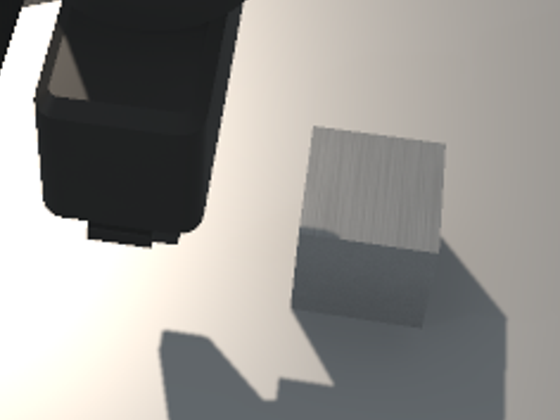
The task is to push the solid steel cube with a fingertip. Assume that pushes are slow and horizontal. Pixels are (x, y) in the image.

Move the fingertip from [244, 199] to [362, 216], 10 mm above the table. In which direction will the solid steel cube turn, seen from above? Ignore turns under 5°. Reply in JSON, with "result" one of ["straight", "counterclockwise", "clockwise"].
{"result": "clockwise"}
